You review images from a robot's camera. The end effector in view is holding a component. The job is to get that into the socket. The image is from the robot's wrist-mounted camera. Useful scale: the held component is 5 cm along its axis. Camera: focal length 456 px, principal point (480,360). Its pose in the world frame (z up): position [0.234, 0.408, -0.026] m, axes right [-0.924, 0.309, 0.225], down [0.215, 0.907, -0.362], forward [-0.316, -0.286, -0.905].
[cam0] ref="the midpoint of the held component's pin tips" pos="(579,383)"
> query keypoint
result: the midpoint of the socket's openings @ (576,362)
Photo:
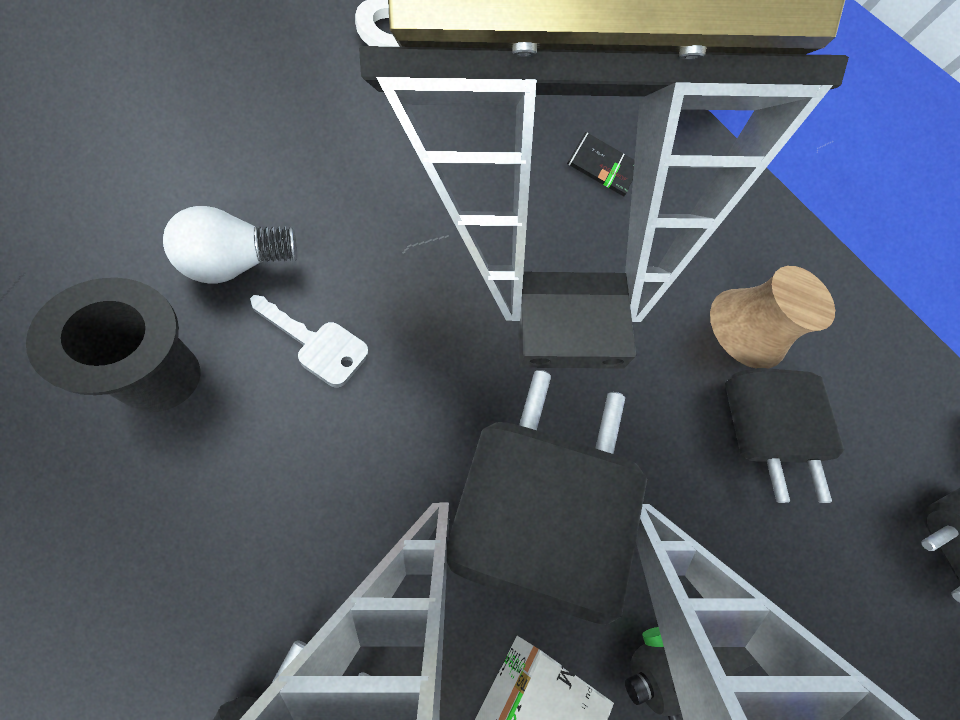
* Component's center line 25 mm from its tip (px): (555,481)
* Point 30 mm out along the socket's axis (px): (584,481)
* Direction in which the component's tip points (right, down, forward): [0.30, -0.90, 0.31]
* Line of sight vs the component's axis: 72°
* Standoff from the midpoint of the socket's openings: 0.6 cm
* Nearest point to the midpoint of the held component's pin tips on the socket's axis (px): (577,385)
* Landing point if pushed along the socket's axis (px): (578,359)
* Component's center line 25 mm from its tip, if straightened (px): (587,486)
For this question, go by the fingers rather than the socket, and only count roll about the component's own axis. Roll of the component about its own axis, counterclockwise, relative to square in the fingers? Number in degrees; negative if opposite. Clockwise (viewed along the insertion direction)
0
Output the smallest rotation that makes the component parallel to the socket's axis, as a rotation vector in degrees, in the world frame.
[5, -1, 16]
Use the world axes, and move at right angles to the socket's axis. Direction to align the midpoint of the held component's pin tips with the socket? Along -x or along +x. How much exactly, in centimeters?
0.0 cm
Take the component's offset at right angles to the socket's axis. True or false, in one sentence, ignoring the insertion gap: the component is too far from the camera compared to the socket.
False, it is not too far from the camera.
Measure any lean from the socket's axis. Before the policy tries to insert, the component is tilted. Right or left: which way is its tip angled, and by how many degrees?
Right, 17 degrees
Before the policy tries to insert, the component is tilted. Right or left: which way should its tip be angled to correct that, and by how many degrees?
Left, 17 degrees
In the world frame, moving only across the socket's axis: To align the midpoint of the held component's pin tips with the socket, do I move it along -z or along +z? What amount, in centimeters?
0.2 cm -z
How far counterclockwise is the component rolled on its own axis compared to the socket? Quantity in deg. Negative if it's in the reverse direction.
0
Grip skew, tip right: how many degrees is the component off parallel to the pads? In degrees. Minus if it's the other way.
17
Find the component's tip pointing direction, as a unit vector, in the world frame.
[-0.56, -0.82, 0.12]
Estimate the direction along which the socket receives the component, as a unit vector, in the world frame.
[-0.31, -0.95, 0.03]
